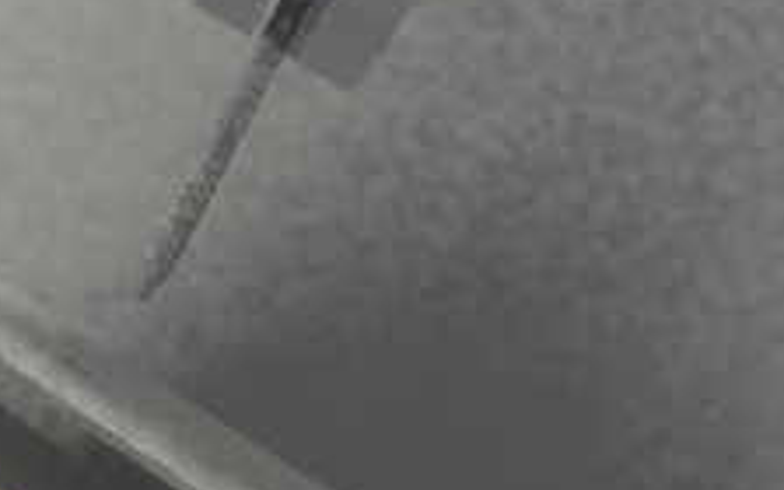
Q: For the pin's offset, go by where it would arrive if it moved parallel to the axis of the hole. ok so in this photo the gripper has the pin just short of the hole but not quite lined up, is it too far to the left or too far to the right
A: too far to the right
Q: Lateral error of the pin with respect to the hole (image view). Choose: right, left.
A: Right
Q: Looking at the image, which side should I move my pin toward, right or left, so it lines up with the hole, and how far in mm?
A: Left, 2.4 mm
